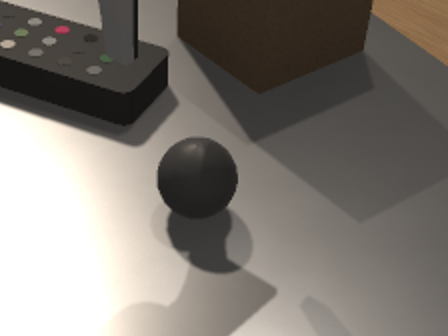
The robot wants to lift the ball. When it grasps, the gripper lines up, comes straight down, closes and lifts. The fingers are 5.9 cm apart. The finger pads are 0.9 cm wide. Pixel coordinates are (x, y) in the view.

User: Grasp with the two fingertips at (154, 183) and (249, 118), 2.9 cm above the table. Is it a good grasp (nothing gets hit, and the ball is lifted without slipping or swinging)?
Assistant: No.
